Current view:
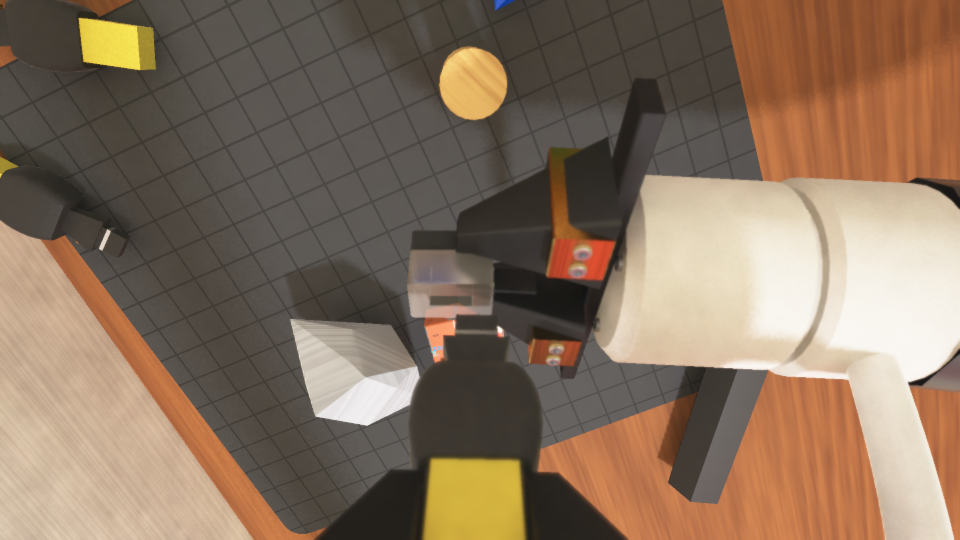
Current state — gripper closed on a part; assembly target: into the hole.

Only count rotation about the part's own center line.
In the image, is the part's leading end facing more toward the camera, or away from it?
Away
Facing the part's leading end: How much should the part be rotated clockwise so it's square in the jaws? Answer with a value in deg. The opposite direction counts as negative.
0
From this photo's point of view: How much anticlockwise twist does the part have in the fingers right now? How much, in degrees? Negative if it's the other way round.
0
